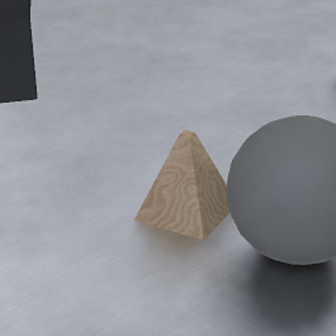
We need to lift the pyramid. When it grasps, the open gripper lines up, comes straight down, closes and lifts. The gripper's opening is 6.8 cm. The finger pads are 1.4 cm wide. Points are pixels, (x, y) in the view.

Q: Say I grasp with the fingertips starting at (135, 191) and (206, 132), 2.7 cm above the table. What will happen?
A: It's held firmly, and lifts cleanly.
